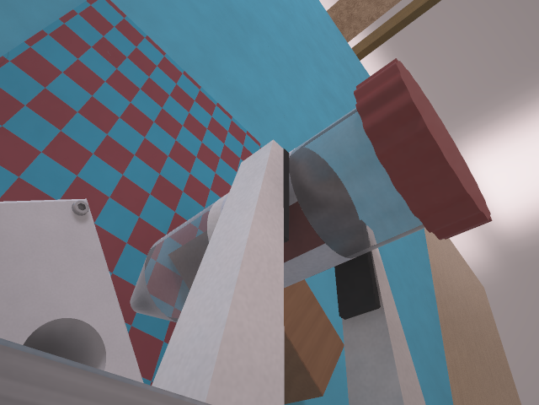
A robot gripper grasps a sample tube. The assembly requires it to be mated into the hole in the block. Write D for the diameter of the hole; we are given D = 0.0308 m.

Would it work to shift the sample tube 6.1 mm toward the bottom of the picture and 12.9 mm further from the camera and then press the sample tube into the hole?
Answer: Not yet. That move goes the wrong way. Shift the sample tube 6.1 mm toward the bottom of the picture and 12.9 mm nearer to the camera. Then slide it straight in.
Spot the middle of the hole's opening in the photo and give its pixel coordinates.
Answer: (65, 360)
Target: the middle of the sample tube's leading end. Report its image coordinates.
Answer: (139, 302)
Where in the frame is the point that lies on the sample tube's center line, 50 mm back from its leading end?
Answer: (240, 248)
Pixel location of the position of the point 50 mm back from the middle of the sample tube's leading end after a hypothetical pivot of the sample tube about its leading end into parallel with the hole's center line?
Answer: (240, 248)
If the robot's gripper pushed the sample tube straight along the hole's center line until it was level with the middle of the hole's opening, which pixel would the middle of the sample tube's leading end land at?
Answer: (90, 329)
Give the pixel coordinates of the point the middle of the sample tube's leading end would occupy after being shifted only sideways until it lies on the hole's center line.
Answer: (115, 336)
